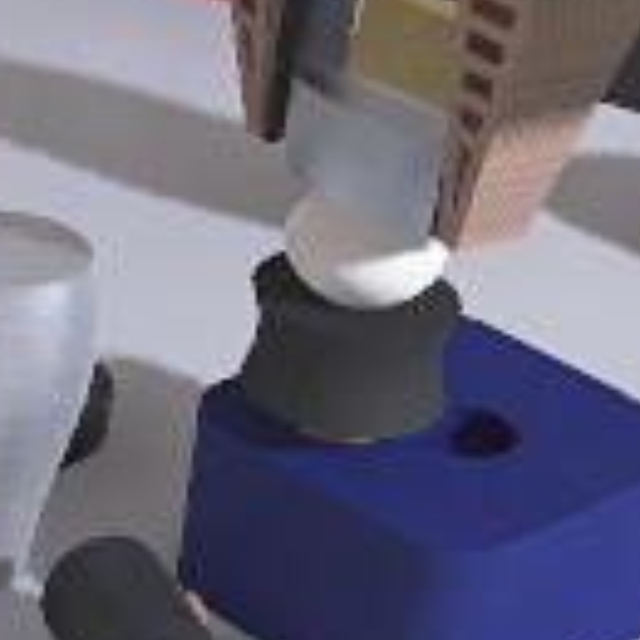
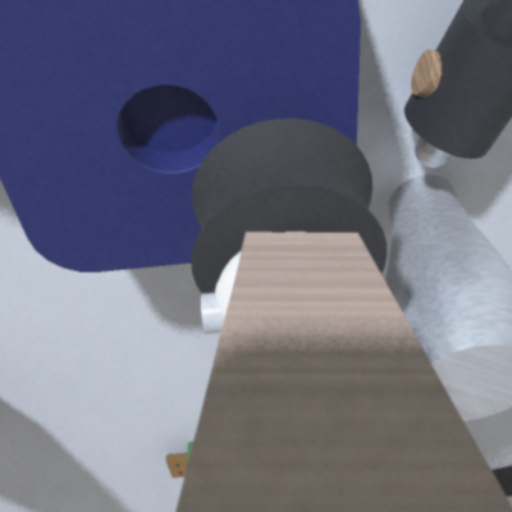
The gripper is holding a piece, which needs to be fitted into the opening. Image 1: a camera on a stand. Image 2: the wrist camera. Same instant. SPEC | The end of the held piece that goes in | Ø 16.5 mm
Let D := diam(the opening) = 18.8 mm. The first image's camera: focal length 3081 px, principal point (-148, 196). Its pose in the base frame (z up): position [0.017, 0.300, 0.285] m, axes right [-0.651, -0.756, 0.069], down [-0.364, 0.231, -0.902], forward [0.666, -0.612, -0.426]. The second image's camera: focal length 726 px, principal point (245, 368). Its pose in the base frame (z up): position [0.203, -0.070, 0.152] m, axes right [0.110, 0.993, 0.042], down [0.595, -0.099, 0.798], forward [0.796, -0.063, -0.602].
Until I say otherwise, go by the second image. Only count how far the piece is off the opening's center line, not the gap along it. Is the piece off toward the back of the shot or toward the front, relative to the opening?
Toward the back
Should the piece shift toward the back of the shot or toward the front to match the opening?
Toward the front
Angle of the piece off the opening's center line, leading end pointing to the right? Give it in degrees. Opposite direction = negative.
0
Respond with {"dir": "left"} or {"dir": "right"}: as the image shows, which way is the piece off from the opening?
{"dir": "right"}
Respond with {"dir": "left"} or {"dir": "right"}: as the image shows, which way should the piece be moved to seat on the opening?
{"dir": "left"}
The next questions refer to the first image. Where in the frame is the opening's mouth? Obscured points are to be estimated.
(461, 428)
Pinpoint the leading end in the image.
(335, 420)
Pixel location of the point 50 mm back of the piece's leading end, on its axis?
(379, 149)
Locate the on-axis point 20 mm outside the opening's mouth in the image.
(480, 324)
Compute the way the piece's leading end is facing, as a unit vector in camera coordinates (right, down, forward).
[-0.07, 0.90, 0.42]
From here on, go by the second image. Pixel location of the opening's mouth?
(168, 131)
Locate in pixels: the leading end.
(280, 175)
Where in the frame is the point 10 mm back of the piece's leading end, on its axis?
(283, 209)
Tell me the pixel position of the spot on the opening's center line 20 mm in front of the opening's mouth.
(165, 201)
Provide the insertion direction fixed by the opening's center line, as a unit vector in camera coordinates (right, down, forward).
[-0.04, -0.80, 0.60]
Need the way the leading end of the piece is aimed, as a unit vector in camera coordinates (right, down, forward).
[-0.04, -0.80, 0.60]
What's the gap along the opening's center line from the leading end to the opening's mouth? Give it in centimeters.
0.25 cm
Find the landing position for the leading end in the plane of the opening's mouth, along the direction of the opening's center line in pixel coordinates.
(279, 167)
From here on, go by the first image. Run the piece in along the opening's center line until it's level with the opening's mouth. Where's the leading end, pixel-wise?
(333, 434)
